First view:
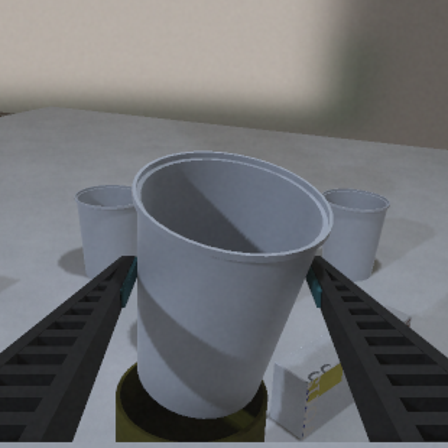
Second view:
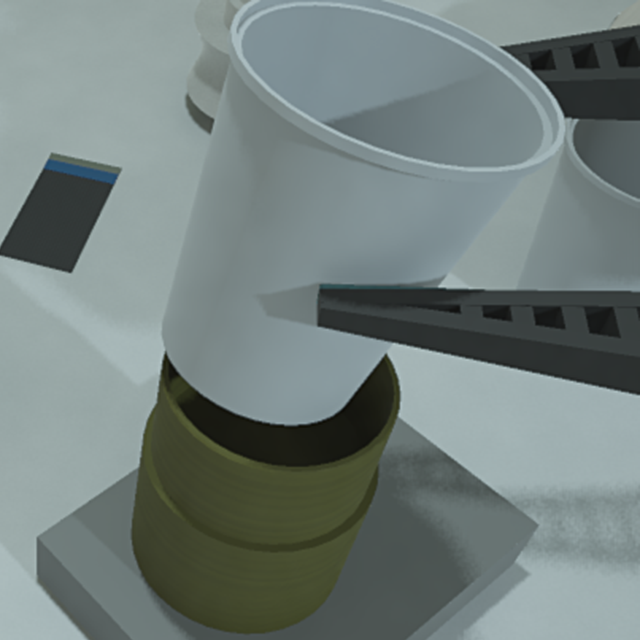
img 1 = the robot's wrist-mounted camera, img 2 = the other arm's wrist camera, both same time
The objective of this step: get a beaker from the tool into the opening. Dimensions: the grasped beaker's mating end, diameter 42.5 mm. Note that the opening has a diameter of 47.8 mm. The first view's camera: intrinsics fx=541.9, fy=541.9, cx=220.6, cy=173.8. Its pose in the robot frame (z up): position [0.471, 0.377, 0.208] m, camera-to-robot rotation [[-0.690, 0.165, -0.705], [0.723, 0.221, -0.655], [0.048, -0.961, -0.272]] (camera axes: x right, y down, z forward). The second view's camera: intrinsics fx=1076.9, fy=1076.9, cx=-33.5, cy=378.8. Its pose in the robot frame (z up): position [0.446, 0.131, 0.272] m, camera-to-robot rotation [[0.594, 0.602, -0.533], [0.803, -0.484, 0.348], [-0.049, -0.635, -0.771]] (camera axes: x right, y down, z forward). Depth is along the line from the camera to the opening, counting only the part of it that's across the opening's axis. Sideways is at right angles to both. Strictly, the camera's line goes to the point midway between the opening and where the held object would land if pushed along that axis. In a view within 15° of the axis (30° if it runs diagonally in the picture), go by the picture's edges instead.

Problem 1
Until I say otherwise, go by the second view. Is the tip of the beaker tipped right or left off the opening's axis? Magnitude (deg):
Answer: left, 9°
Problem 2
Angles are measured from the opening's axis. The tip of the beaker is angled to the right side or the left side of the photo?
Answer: It is angled to the left side.
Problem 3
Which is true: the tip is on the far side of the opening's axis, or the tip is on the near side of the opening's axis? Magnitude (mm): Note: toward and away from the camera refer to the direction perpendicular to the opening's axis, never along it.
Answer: far side, 1 mm
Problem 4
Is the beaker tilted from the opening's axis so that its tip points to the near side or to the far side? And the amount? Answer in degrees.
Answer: near side, 9°
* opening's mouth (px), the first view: [192, 389]
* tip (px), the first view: [199, 365]
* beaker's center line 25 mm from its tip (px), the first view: [210, 309]
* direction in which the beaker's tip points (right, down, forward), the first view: [-0.16, 0.88, 0.45]
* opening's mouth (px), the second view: [279, 376]
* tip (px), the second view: [257, 350]
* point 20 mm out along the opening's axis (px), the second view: [296, 313]
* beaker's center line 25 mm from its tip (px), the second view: [301, 261]
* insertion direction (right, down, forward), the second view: [0.05, 0.63, 0.77]
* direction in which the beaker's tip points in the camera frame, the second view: [-0.16, 0.69, 0.71]
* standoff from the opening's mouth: 6 mm
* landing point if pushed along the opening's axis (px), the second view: [253, 367]
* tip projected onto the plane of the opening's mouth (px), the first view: [198, 379]
